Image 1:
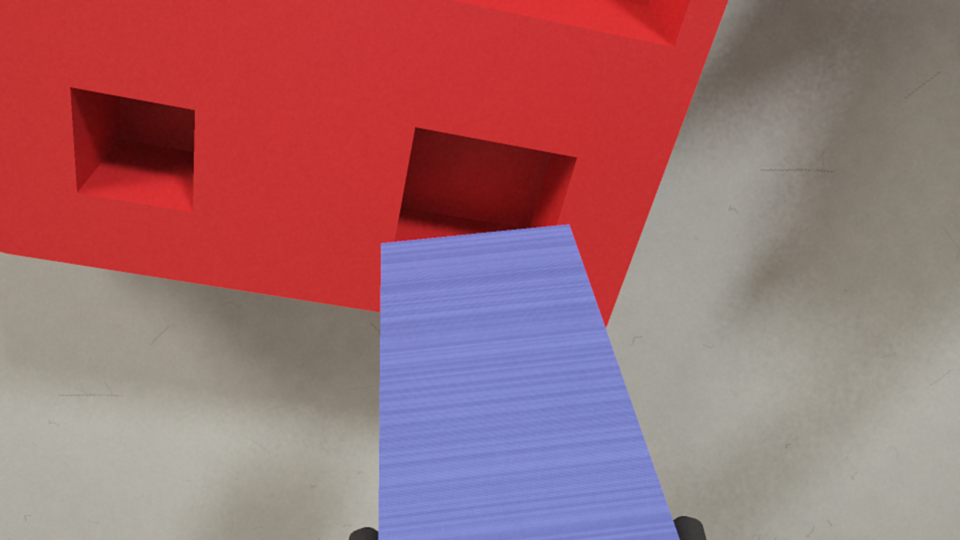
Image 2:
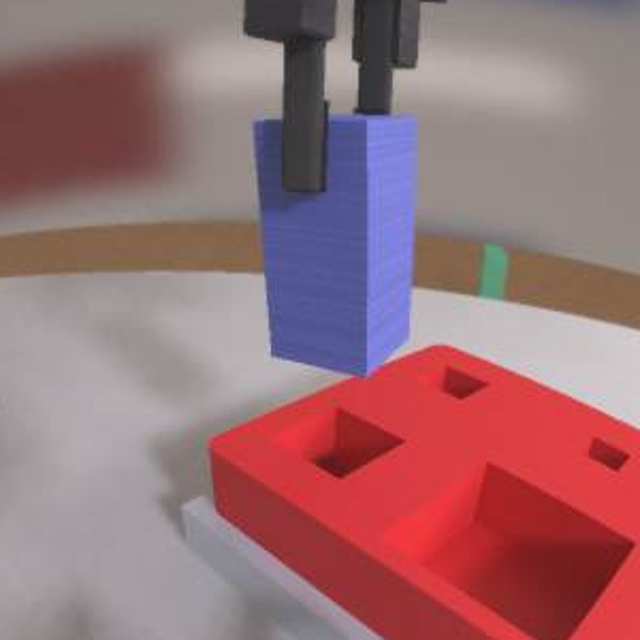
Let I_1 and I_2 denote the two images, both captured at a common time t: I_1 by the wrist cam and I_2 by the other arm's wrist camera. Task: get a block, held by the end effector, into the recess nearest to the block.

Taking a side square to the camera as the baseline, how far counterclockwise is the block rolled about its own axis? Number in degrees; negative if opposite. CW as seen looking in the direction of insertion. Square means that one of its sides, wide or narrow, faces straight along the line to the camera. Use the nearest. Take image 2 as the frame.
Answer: -28

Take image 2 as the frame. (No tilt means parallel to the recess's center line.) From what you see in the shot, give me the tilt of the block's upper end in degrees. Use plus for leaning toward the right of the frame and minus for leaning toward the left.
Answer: -3°

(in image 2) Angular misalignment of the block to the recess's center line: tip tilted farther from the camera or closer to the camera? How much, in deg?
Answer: farther, 3°

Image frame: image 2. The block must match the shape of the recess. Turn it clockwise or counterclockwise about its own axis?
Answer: clockwise

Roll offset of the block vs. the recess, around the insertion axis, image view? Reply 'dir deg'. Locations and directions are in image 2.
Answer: ccw 15
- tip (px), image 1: [481, 308]
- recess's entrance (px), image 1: [480, 213]
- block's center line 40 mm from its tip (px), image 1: [509, 491]
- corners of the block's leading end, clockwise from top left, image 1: [381, 242], [569, 224], [568, 365], [402, 383]
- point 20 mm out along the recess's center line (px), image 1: [482, 267]
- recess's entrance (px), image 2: [337, 439]
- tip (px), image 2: [342, 346]
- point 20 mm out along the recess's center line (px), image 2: [340, 384]
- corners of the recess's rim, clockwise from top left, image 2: [267, 437], [335, 406], [406, 441], [339, 479]
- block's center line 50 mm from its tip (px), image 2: [339, 180]
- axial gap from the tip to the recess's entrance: 3.2 cm
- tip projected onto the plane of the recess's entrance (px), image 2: [337, 438]
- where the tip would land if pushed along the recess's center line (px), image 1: [478, 213]

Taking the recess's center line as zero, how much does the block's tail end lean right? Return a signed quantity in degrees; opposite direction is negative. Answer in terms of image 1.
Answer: +4
